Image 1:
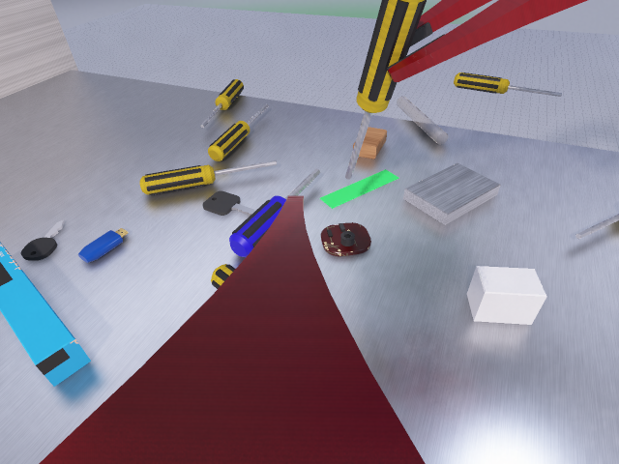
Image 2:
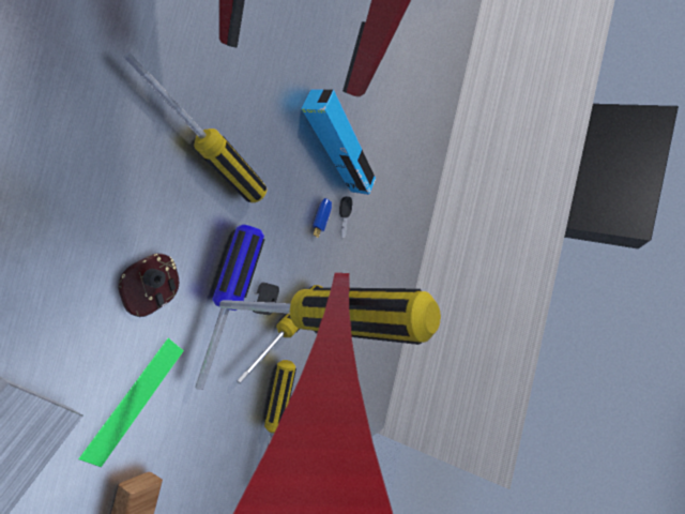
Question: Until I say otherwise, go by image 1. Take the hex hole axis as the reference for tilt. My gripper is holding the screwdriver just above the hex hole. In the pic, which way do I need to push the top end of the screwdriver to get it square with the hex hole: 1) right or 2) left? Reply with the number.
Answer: 2
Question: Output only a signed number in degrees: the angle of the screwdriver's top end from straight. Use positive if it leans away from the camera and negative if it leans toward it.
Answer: -15.8
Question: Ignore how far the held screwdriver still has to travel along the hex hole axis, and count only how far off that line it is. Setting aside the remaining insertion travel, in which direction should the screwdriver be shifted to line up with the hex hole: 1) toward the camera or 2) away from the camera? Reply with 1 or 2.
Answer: 1
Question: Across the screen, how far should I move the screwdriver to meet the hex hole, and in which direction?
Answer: 1 mm to the right
